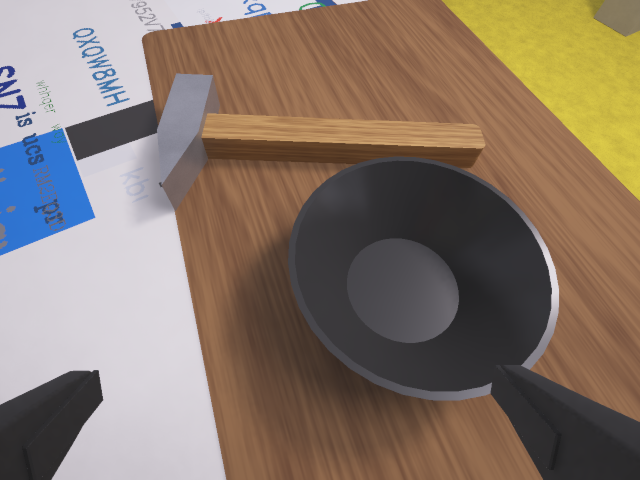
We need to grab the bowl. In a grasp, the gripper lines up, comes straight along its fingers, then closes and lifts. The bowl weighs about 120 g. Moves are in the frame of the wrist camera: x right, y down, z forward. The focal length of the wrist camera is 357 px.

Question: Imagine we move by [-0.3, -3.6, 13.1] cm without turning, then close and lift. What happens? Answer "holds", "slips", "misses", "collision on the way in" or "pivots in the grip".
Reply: pivots in the grip

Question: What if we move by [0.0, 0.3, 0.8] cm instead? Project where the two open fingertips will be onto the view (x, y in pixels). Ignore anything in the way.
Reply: [123, 382] and [475, 377]

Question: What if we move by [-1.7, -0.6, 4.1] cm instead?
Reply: [127, 314] and [383, 313]
